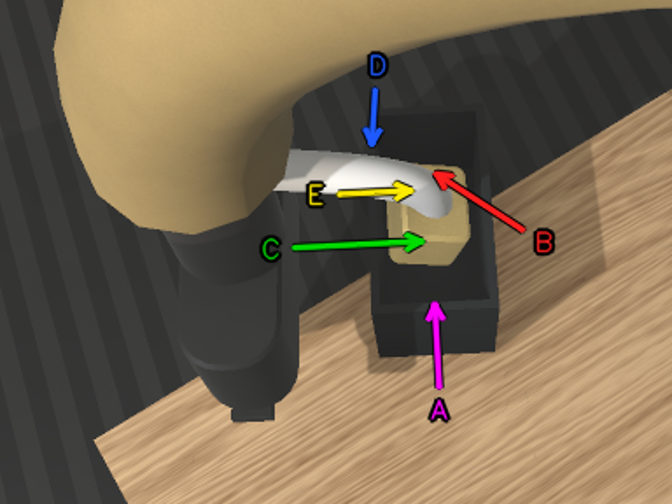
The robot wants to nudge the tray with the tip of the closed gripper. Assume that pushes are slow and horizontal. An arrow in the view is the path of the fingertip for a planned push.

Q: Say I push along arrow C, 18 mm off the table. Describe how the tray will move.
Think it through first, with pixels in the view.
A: The push goes from (294, 247) to (421, 241).
In the view, it goes mostly right.
The center of mass is at (431, 236). Projected to the push's height, it's at (431, 242).
The push's line passes through the center of mass.
Pushing right, through the center of mass, slides it with almost no turn.
Answer: It slides along with almost no turn.
